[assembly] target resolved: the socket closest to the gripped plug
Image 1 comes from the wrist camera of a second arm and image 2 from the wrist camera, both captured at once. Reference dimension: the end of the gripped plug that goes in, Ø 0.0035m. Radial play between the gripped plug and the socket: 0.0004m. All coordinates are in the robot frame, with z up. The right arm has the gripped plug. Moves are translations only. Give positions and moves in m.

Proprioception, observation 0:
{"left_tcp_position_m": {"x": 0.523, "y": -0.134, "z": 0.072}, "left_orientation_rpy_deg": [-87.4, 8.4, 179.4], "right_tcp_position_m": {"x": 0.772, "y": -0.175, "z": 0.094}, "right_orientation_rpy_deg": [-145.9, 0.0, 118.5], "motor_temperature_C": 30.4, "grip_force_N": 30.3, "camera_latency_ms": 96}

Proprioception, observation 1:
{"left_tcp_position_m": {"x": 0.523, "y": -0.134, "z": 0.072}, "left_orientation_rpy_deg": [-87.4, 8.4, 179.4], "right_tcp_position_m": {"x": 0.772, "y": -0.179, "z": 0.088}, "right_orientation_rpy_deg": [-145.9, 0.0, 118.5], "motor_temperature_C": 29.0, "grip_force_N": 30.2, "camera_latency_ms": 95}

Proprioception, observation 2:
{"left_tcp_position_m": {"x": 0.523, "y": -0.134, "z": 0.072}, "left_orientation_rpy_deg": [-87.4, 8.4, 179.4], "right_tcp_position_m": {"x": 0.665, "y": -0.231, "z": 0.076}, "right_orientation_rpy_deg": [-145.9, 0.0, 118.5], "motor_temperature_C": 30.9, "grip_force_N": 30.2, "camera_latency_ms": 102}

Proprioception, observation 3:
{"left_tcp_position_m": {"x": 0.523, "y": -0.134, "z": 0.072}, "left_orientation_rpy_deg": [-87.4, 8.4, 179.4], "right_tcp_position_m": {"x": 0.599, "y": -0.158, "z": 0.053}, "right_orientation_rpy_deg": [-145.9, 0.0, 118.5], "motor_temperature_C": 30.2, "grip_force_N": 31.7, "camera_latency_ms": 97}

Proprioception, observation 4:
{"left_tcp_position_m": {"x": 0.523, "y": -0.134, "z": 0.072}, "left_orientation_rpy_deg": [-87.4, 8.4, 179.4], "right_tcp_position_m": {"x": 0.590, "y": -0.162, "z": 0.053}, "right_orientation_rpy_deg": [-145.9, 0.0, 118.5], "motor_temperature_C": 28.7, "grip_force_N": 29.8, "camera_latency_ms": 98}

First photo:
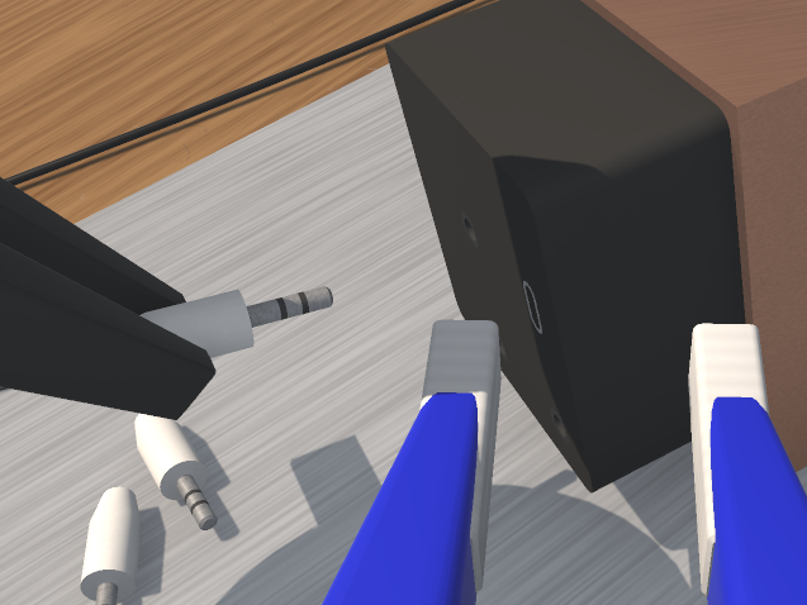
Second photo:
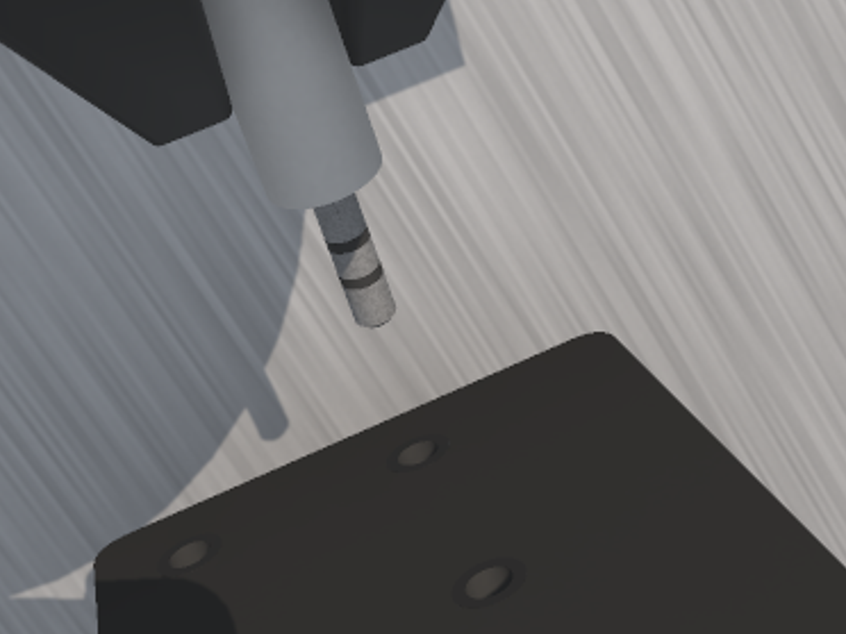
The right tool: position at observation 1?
{"x": 0.772, "y": -0.179, "z": 0.088}

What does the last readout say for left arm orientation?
[-87.4, 8.4, 179.4]
